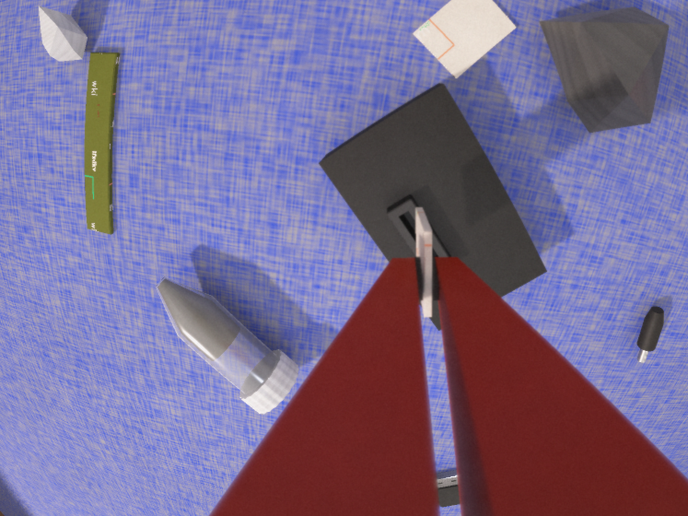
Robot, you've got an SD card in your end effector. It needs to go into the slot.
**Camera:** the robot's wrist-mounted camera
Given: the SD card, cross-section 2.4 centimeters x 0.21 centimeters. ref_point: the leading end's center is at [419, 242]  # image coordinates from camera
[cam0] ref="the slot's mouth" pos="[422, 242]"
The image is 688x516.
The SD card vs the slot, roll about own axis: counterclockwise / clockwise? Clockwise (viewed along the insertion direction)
clockwise
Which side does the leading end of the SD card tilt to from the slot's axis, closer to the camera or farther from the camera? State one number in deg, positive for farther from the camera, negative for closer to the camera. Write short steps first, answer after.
Leading end at [419, 242]
30 mm back along its center line: [427, 273]
If it were straight, that would be at [424, 285]
The difference has a component of 11.3 px closer to the camera
At about 3.3 px/mm, that's 11.3 / 3.3 = 3.4 mm
Its tail end leans asin(3.4 / 30) = 7° that way, so its leading end points farther from the camera
=> 7
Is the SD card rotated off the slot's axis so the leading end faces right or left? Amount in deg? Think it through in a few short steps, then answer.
Leading end at [419, 242]
30 mm back along its center line: [427, 273]
If it were straight, that would be at [424, 285]
The difference has a component of 4.1 px right
At about 3.75 px/mm, that's 4.1 / 3.75 = 1.1 mm
Its tail end leans asin(1.1 / 30) = 2° that way, so its leading end points left
=> left, 2 deg
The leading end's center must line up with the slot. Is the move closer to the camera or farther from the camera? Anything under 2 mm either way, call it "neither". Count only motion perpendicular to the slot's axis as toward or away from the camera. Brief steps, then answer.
Leading end at [419, 242], slot at [422, 242]
Gap along the axis ≈ 11.6 mm
Pushed straight in, it lands at [417, 229]
Its miss has a component of 12.9 px closer to the camera
Scale that way ≈ 2.56 px/mm
Offset = 12.9 / 2.56 = 5.0 mm
=> farther
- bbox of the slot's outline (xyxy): [398, 210, 445, 271]
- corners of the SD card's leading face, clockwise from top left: [415, 207], [422, 206], [422, 275], [416, 276]
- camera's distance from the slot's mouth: 15.1 cm
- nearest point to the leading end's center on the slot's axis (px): [424, 255]
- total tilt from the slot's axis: 7 deg
